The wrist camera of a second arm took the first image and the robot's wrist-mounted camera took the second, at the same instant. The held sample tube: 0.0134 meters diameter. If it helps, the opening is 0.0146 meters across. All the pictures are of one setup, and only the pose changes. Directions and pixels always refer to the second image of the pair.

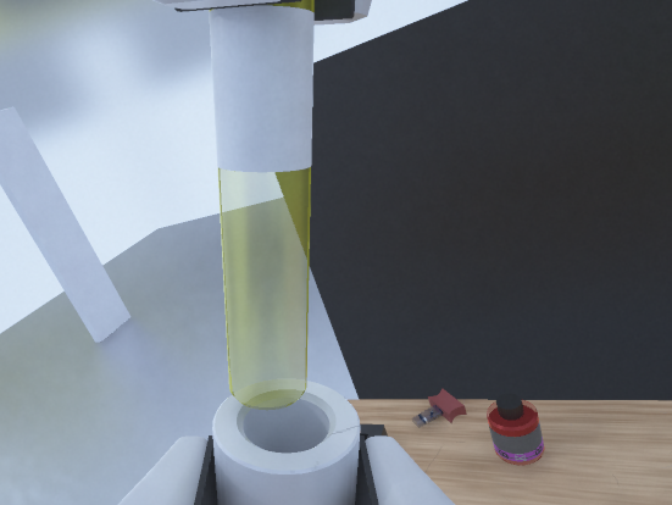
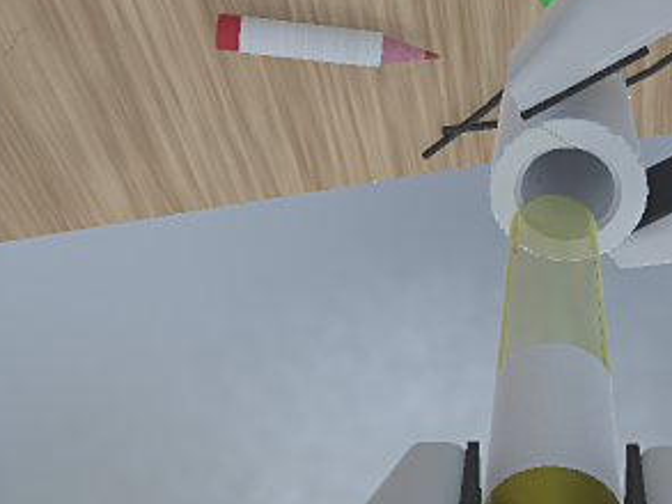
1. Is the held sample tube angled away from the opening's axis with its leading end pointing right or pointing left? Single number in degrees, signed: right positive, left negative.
0

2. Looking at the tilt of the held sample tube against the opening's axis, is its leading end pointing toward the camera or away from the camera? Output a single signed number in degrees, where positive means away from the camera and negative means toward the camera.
0

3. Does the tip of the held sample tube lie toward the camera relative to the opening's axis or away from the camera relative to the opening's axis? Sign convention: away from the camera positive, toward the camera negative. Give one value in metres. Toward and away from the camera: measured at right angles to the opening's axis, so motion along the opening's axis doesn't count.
0.005
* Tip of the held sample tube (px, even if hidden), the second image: (553, 229)
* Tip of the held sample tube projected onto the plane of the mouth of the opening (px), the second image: (553, 221)

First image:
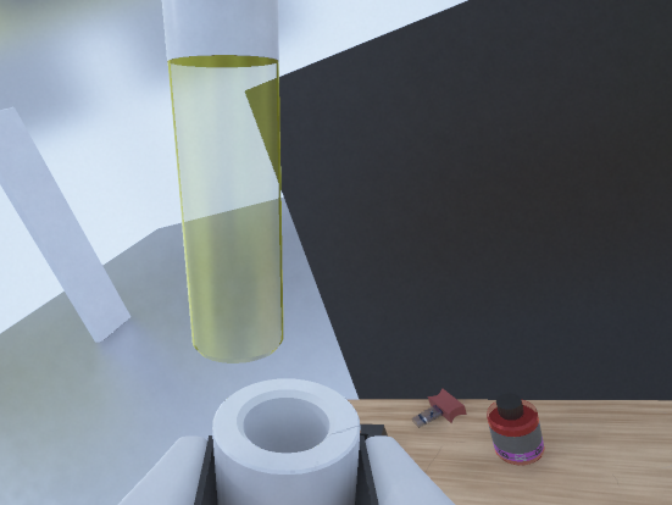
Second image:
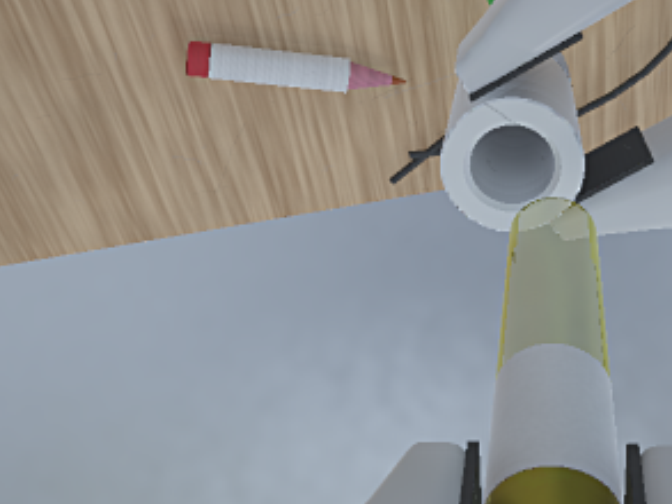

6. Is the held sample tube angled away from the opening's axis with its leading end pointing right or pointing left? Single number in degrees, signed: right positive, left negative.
2

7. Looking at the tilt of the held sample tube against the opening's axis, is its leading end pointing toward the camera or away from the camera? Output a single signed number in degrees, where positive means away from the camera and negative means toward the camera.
-2

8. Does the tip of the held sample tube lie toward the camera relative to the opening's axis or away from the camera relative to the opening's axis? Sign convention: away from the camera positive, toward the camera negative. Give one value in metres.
0.005
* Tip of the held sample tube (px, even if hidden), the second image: (553, 233)
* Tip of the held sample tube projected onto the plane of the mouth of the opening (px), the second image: (550, 191)
